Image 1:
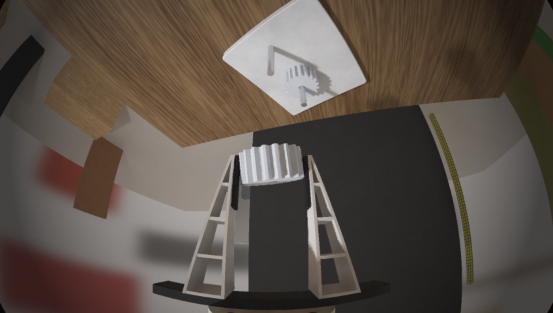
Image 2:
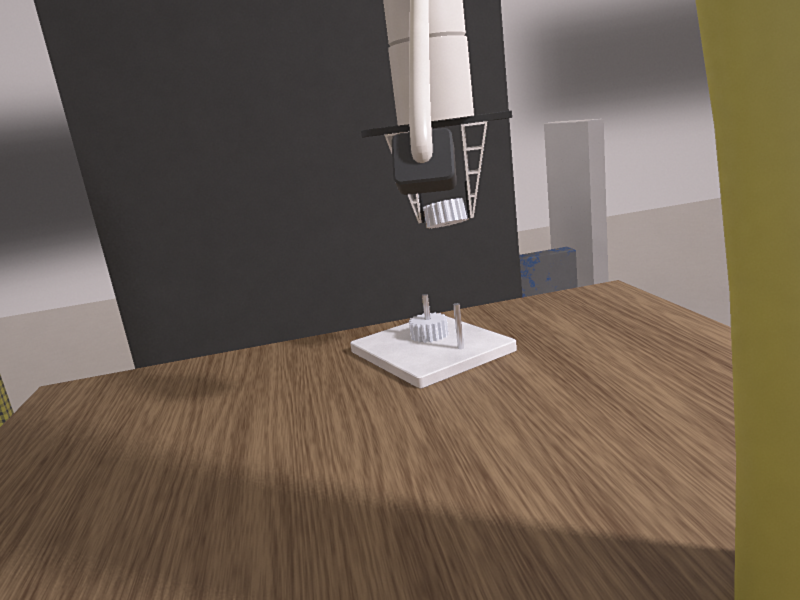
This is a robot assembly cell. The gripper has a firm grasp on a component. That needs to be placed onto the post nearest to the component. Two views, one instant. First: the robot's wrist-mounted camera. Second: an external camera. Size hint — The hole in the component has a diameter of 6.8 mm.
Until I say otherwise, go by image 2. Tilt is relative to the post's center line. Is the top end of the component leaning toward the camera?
No

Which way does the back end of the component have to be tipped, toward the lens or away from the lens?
Toward the lens

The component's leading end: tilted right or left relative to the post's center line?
right

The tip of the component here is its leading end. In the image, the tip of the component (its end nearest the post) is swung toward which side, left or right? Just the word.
right

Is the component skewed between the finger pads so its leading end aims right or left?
right

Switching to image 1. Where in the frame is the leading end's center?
(269, 152)

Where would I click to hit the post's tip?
(270, 73)

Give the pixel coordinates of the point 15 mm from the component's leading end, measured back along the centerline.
(272, 176)

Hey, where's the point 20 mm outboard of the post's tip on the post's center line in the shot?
(270, 89)

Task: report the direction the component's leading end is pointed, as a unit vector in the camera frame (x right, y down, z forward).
[-0.12, -0.97, 0.21]

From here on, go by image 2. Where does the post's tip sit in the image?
(456, 304)

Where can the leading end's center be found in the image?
(447, 223)

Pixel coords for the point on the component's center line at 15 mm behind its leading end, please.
(444, 207)

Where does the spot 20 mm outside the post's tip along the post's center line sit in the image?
(454, 283)

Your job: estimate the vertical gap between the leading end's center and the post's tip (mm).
75 mm

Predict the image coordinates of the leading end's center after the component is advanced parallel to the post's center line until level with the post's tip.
(456, 304)

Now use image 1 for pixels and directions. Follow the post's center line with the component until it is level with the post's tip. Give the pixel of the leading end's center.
(270, 74)
